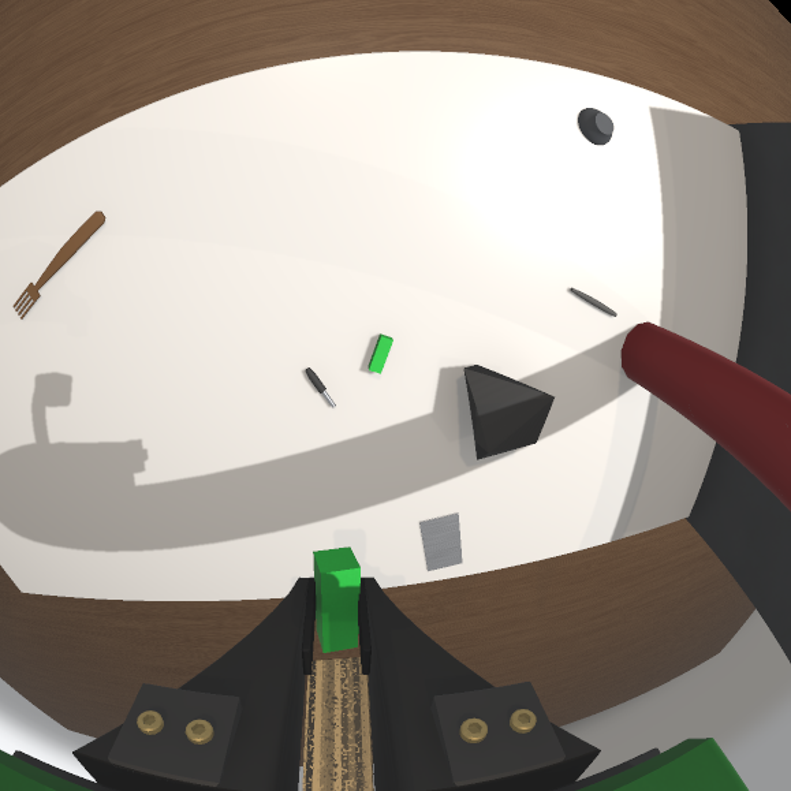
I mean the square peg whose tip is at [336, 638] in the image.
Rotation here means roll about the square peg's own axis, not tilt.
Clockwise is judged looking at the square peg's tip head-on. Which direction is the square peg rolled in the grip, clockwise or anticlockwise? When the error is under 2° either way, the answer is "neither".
clockwise

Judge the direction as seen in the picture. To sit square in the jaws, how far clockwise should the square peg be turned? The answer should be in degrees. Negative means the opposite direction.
13.3
